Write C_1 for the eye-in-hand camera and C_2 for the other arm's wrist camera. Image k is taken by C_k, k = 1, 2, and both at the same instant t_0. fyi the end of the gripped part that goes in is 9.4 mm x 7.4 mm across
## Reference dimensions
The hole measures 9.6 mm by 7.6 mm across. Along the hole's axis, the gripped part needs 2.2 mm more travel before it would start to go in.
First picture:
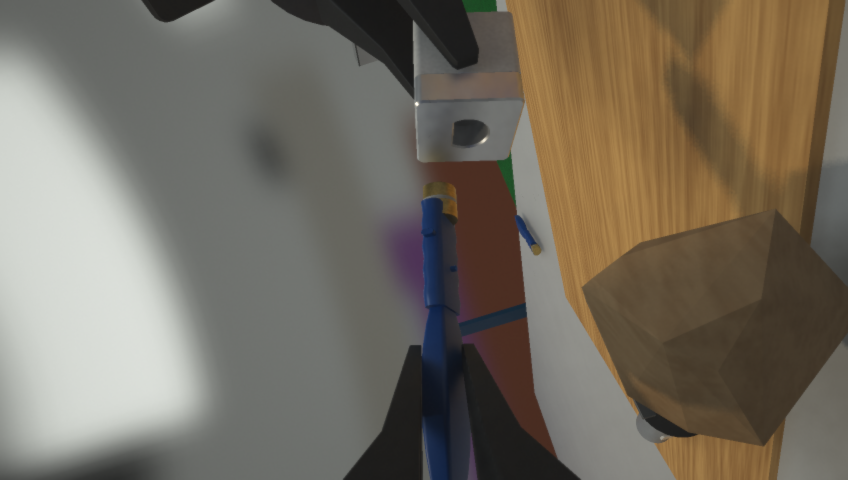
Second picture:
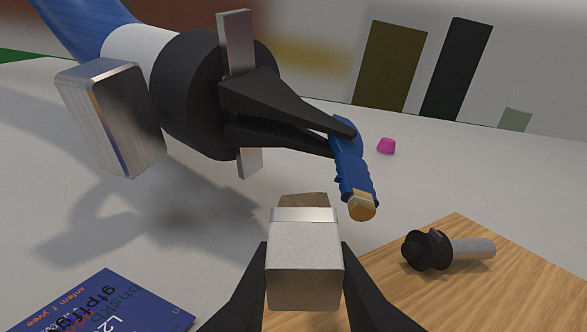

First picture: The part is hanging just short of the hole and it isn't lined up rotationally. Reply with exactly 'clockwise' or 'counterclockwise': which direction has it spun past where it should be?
counterclockwise
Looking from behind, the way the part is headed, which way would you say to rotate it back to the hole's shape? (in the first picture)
Clockwise.
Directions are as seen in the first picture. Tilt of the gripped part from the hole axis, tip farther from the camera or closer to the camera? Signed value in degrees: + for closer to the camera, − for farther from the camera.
0
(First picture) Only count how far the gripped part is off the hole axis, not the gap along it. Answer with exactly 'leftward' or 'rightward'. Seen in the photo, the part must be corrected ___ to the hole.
rightward
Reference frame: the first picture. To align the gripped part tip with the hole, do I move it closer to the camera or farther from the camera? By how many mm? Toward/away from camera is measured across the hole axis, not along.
closer, 20.2 mm
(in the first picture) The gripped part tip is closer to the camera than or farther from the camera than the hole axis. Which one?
farther
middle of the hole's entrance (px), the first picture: (466, 134)
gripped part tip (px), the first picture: (437, 190)
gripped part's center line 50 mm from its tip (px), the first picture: (446, 392)
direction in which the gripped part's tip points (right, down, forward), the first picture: [-0.03, -0.92, 0.39]
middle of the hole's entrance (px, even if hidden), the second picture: (302, 229)
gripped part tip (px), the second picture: (362, 212)
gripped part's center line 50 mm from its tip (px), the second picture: (344, 138)
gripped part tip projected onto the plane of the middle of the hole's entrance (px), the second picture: (363, 217)
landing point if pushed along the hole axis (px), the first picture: (437, 183)
